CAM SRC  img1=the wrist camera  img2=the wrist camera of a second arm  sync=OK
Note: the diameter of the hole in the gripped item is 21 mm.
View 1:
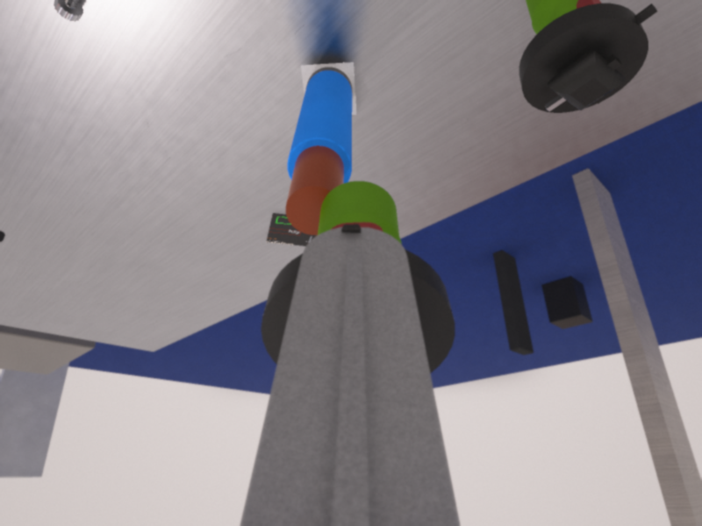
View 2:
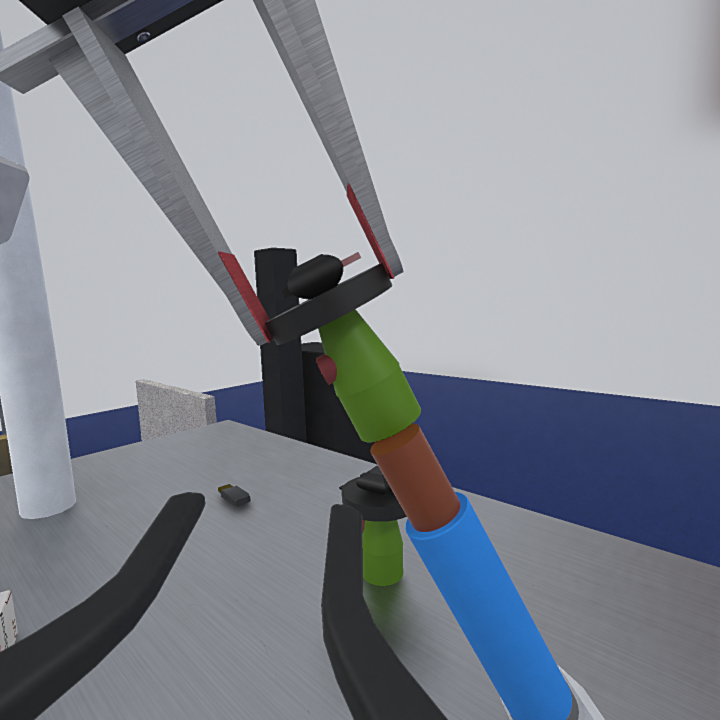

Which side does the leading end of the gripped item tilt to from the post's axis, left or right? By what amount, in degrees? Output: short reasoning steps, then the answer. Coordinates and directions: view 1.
Leading end at (358, 214)
10 mm back along its center line: (358, 229)
If it were straight, that would be at (358, 229)
The difference has a component of 0.3 px left
At about 2.89 px/mm, that's 0.3 / 2.89 = 0.1 mm
Its rear end leans asin(0.1 / 10) = 1° that way, so its leading end points right
=> Right, 1°
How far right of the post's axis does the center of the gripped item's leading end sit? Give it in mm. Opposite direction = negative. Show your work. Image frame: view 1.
Leading end at (358, 214), post at (314, 211)
Gap along the axis ≈ 0.6 mm
Pushed straight on, it lands at (358, 213)
Its miss has a component of 44.5 px right
Scale that way ≈ 2.76 px/mm
Offset = 44.5 / 2.76 = 16.1 mm
=> 16.1
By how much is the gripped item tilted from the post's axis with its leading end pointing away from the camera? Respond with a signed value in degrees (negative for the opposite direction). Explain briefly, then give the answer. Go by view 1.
If it were straight, the gripped item would be seen about 31° from end-on
It's seen about 33° from end-on
Its rear end leans 33 - 31 = 2° away from the camera, so its leading end points towards the camera
=> -2
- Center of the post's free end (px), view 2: (394, 438)
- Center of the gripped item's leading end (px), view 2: (390, 423)
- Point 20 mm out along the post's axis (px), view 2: (369, 393)
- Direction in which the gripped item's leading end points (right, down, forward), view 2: [0.45, 0.87, 0.18]
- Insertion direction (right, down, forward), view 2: [0.48, 0.86, 0.17]
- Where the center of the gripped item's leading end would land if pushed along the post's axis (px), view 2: (391, 424)
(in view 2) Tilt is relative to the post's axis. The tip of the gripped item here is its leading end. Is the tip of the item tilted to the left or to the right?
The tip is tilted to the left.
